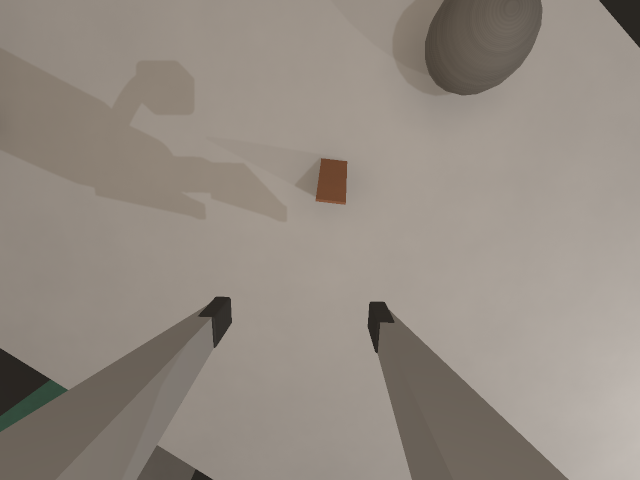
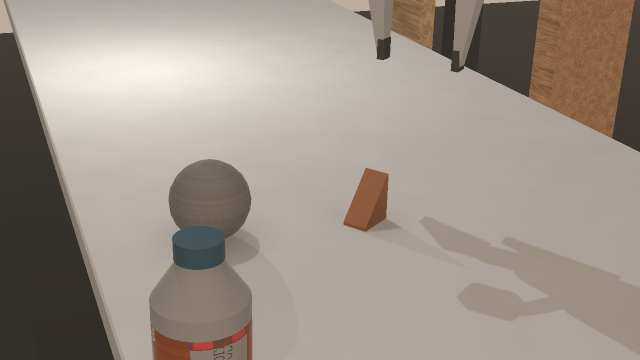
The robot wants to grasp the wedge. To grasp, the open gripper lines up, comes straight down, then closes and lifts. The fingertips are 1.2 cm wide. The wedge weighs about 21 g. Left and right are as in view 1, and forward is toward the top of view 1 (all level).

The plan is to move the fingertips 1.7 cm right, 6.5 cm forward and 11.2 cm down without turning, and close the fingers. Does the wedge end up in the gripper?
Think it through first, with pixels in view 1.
Open fingertips: (291, 177) and (370, 179)
Their height above the table: 2.8 cm
Way in: clear.
The fingers overlap it by 0.4 cm from their tips.
Width at the pads: 2.3 cm
Once gripped, the pads press on it about 5° from head-on.
Weight: about 21 g
Center of mass: (331, 185), 0.3 cm horizontally from the middle of where it's gripped
The pads can hold that.
Answer: Yes.

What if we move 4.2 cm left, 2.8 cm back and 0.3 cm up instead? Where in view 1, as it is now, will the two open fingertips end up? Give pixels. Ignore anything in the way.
(150, 363) and (282, 368)

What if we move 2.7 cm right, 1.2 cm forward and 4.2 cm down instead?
(295, 262) and (401, 265)

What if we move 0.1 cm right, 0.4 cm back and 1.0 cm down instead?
(240, 308) and (366, 312)

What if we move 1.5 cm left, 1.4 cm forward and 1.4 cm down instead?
(210, 272) and (336, 276)
